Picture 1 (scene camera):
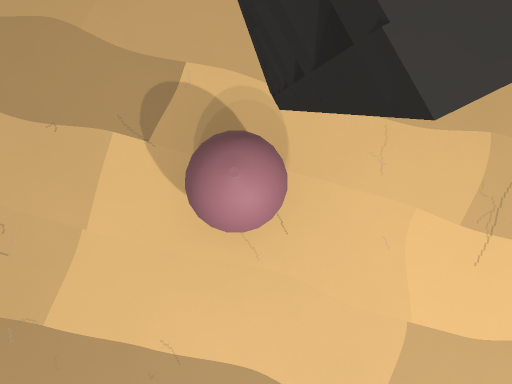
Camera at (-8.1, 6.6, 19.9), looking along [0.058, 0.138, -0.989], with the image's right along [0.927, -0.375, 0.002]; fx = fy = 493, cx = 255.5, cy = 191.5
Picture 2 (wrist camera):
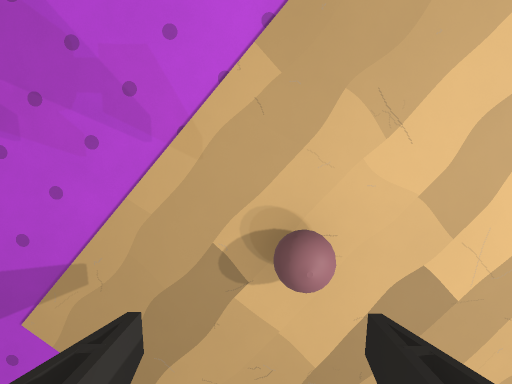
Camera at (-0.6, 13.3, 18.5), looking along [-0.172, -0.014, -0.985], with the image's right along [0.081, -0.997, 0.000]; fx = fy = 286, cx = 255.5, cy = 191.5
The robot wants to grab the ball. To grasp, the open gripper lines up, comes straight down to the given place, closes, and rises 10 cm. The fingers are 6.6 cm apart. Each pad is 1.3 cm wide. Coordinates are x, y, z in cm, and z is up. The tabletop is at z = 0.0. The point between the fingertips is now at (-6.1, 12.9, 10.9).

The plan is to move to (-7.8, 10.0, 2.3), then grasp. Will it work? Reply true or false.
true

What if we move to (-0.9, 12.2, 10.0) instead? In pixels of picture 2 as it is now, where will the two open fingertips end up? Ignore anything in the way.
(181, 155) and (405, 157)

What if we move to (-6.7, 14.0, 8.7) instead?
(136, 305) and (312, 306)

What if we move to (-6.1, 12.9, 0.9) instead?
(203, 229) and (306, 230)

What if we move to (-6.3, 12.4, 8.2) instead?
(183, 292) and (353, 293)

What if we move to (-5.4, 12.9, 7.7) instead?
(176, 263) and (340, 264)

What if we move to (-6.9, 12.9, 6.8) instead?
(178, 285) and (328, 286)

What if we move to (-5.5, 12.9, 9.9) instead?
(155, 295) and (357, 297)
